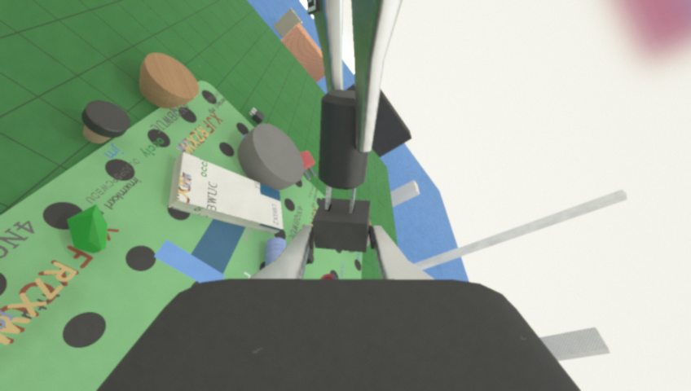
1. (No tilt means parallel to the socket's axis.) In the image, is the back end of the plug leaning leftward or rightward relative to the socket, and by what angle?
Rightward, 5°

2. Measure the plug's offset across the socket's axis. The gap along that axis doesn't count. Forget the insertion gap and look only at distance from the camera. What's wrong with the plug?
Too close to the camera.

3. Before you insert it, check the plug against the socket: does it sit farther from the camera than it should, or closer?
Closer

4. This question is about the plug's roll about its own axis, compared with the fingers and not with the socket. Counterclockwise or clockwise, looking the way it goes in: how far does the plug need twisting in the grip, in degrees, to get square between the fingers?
counterclockwise, 28 degrees

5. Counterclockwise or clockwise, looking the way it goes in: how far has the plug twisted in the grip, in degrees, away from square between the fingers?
clockwise, 28 degrees

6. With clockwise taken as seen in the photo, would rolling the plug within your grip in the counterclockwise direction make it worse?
No
